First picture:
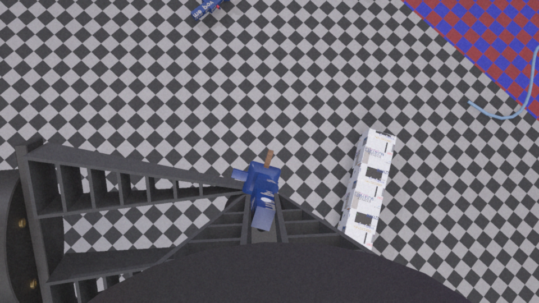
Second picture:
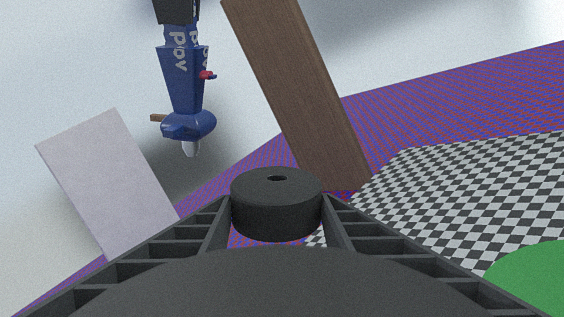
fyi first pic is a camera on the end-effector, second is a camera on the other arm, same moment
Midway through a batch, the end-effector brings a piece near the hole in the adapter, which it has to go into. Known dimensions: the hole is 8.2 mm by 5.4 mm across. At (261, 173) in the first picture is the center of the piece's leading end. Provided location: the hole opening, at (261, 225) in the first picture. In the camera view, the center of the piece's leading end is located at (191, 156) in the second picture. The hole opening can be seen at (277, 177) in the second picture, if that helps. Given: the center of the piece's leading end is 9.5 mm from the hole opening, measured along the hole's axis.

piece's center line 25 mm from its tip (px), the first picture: (261, 187)
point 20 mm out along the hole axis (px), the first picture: (262, 240)
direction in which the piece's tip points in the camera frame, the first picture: [-0.03, -0.23, 0.97]
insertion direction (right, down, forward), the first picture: [-0.03, -0.23, 0.97]
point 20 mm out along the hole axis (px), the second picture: (276, 130)
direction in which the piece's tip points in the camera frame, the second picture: [0.01, 0.93, 0.37]
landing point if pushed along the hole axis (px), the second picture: (193, 177)
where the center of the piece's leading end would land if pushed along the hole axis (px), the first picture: (260, 168)

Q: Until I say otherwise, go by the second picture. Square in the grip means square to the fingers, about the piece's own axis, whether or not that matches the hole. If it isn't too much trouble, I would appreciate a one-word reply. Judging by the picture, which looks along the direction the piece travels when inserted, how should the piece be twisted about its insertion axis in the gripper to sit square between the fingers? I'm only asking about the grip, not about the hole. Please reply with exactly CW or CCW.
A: CCW

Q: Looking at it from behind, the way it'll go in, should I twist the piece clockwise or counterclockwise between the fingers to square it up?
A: counterclockwise

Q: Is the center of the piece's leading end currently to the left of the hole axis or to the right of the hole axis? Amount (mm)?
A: 34 mm left

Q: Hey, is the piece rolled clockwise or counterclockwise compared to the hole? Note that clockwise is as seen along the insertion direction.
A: clockwise

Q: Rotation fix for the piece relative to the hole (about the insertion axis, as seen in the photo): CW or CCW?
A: CCW

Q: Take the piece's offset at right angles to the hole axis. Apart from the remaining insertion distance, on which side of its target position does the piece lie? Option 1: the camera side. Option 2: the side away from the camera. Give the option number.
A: 2

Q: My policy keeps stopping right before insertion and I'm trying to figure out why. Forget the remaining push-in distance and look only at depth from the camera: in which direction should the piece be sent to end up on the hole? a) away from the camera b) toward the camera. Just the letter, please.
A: b

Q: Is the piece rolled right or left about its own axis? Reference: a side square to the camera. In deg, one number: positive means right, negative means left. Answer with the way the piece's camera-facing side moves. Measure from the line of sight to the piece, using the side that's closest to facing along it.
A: -31

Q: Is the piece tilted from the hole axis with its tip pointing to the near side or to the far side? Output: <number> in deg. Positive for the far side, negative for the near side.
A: 0
